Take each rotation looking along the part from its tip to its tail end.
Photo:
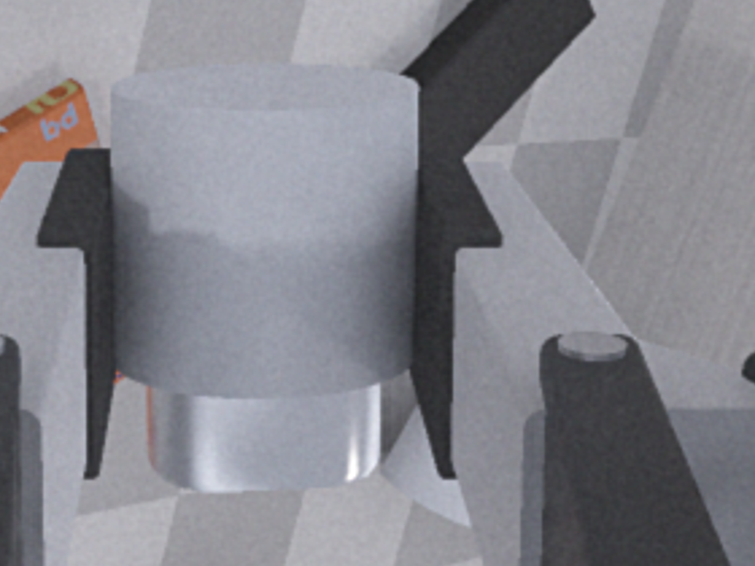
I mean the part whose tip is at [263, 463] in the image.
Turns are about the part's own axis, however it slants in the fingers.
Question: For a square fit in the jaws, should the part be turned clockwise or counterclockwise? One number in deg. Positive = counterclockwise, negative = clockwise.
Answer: 5

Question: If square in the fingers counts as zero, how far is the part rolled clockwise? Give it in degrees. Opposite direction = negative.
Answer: 5
